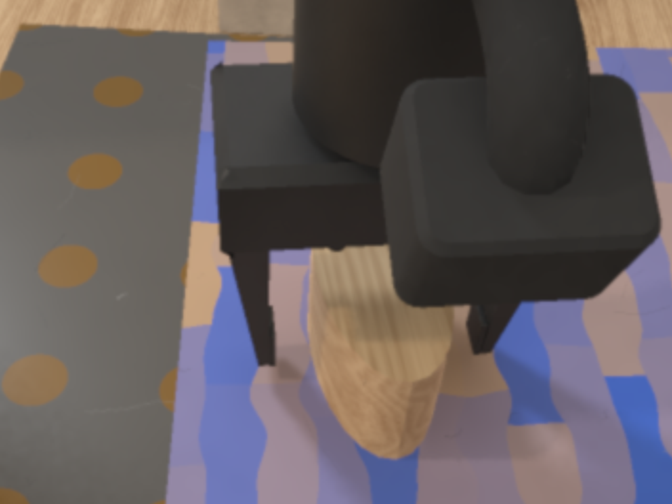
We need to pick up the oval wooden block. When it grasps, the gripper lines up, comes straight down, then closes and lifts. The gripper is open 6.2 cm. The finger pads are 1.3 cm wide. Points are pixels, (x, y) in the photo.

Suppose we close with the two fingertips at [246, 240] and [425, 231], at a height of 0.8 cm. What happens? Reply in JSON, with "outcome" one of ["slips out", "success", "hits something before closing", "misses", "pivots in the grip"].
{"outcome": "slips out"}
